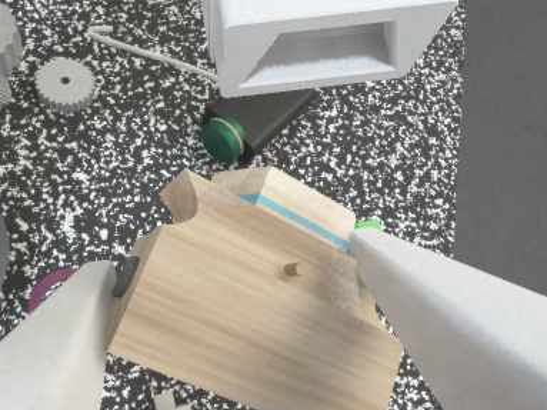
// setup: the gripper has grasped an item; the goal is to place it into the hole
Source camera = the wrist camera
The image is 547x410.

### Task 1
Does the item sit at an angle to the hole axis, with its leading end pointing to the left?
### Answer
No
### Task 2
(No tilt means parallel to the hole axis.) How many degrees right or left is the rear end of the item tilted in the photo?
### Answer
27° left.
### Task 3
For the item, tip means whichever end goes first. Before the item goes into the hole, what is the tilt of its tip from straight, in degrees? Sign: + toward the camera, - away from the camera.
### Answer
-12°
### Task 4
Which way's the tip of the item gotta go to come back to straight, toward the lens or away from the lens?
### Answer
Toward
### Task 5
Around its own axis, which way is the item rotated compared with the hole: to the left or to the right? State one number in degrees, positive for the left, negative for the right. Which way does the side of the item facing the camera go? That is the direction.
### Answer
-21
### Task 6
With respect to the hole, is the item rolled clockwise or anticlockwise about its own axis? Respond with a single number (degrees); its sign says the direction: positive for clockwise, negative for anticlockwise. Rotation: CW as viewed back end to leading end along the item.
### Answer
+21
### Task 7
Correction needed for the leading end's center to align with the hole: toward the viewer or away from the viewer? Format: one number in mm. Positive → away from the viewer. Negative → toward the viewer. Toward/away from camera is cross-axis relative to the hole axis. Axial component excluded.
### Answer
-5.9
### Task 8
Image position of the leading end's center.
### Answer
[296, 197]
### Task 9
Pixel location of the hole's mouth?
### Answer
[326, 55]
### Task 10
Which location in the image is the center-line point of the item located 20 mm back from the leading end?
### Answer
[268, 274]
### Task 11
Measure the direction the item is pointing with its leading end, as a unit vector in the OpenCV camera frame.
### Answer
[0.37, -0.90, 0.24]
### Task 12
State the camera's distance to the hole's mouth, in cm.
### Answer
11.5 cm
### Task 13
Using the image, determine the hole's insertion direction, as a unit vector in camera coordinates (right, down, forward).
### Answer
[-0.13, -0.97, 0.22]
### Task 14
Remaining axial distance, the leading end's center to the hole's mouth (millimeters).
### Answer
30.6 mm
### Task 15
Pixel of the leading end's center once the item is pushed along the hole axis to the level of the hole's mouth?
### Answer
[275, 84]
